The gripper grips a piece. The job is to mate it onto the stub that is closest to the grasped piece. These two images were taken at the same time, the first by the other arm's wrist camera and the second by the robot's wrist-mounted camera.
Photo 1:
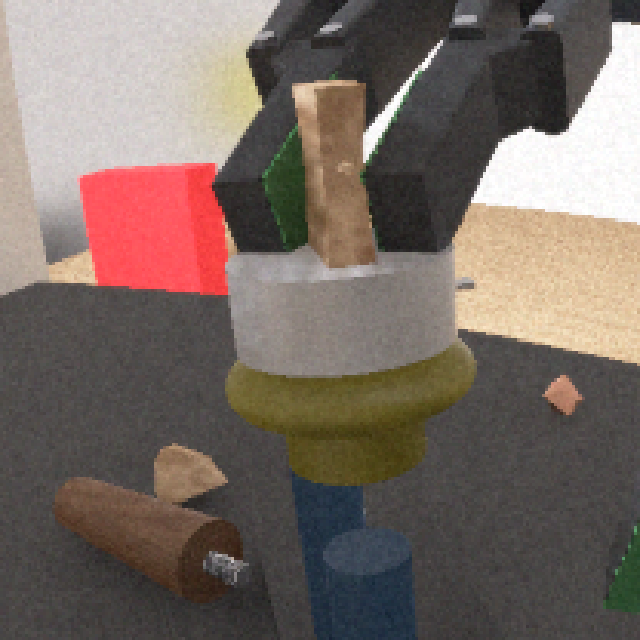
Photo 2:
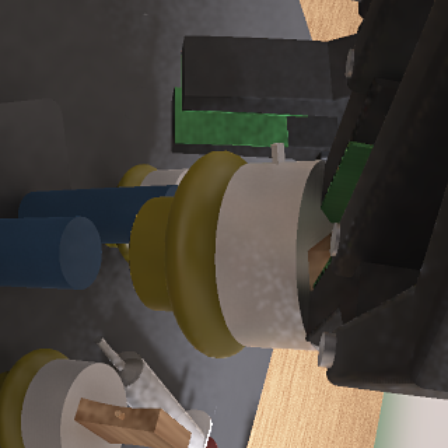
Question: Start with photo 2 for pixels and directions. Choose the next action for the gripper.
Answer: It's lined up and straight, so guide it straight on.
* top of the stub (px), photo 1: [367, 550]
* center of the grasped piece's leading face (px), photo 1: [357, 454]
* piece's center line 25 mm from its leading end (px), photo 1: [346, 332]
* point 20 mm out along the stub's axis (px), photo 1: [358, 463]
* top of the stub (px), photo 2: [81, 253]
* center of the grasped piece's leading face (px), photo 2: [157, 253]
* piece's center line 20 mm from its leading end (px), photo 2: [236, 254]
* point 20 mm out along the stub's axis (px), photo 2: [150, 253]
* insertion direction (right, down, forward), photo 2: [-0.90, -0.02, 0.44]
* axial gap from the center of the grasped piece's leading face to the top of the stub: 21.9 mm
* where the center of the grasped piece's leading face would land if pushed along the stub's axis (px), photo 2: [81, 253]
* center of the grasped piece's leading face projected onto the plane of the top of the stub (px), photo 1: [367, 550]
